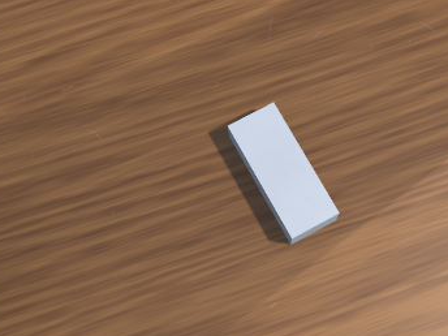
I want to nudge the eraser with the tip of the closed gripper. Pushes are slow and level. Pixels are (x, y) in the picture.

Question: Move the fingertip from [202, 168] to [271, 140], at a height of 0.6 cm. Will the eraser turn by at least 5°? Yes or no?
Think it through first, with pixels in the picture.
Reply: In the picture, it goes mostly right.
The center of mass is at [282, 173].
The push's line passes above the center of mass.
Pushing right, above the center of mass, turns it clockwise.
Answer: Yes
